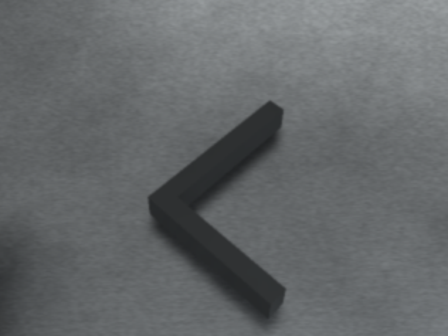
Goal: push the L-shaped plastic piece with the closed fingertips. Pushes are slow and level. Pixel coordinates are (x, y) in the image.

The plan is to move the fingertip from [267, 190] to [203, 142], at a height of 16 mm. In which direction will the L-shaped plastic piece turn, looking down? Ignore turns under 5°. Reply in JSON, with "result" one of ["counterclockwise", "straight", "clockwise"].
{"result": "counterclockwise"}
